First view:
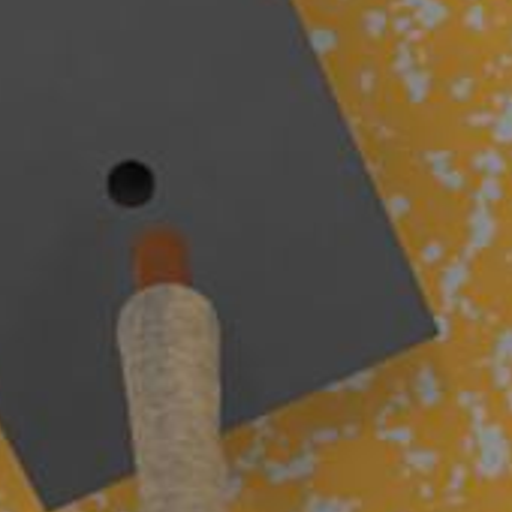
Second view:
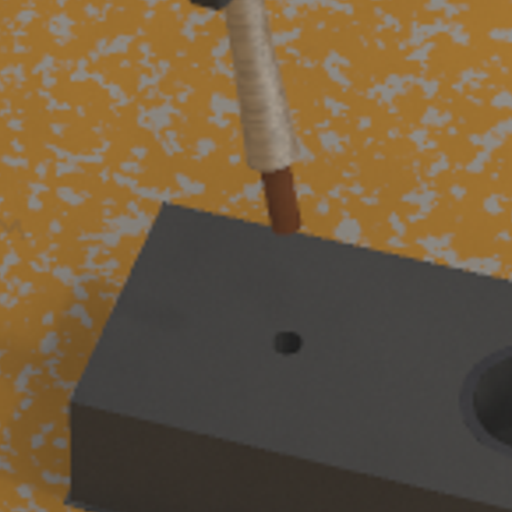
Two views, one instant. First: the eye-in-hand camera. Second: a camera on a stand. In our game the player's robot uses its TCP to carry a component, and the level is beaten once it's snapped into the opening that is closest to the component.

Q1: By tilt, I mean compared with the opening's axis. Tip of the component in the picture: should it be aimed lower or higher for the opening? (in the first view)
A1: lower

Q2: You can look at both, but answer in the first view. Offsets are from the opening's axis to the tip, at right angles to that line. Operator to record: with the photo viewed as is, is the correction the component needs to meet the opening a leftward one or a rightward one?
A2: Leftward

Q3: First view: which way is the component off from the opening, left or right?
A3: right

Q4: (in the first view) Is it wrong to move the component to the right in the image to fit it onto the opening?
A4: Yes
